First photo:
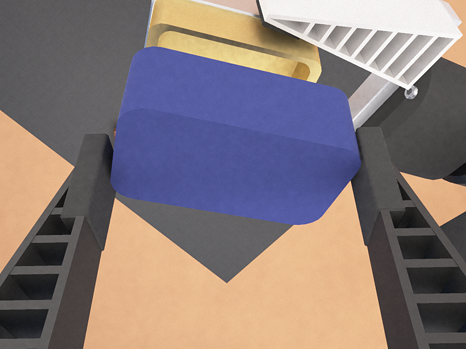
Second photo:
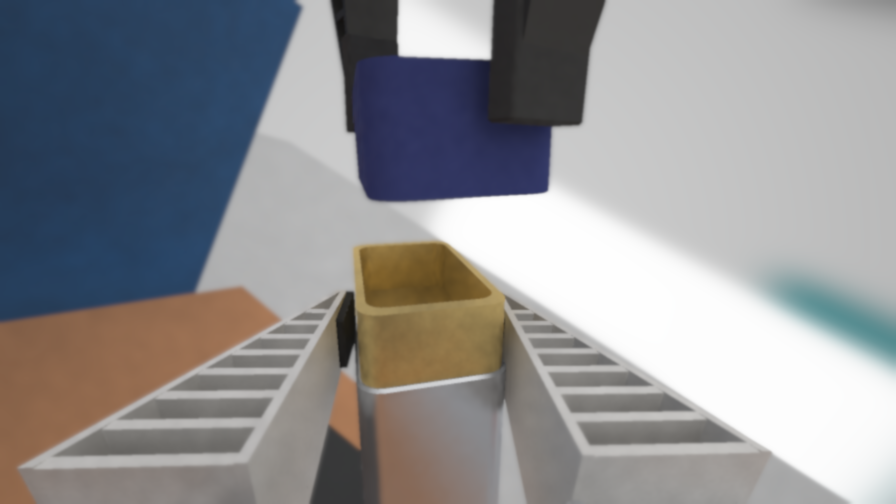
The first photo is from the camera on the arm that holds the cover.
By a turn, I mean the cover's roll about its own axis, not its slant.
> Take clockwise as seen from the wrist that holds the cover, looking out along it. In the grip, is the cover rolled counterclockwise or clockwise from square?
clockwise

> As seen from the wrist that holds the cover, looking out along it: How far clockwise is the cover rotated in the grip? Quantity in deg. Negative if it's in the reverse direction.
18

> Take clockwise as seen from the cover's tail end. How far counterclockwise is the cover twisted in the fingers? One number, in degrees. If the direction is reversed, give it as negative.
-18

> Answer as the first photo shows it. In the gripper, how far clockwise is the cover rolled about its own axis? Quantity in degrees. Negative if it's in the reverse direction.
18
